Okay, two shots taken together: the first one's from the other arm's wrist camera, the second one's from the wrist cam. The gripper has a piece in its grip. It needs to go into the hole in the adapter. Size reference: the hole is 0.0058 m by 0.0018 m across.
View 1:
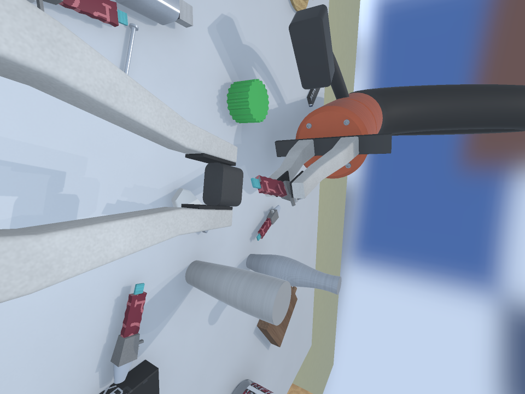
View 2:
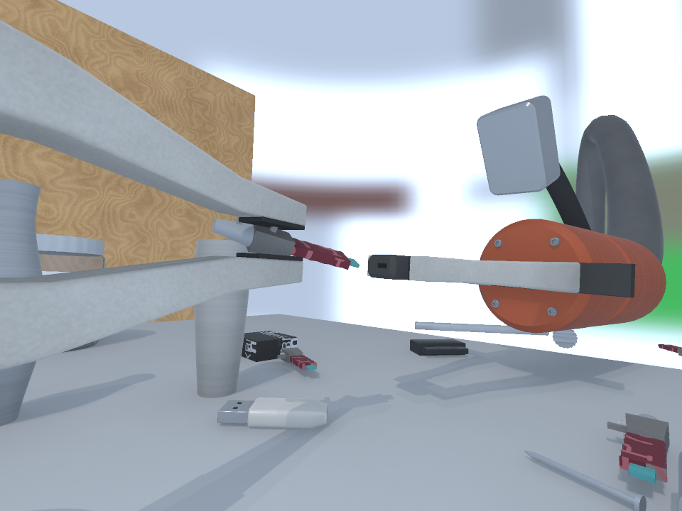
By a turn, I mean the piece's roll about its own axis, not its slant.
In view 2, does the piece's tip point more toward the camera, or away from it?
away
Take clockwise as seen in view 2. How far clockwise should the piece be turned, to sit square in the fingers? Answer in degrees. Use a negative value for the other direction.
-25
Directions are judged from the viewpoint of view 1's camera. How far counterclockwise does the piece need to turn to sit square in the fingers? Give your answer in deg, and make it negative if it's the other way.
-25
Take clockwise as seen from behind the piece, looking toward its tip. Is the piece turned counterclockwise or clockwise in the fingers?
clockwise
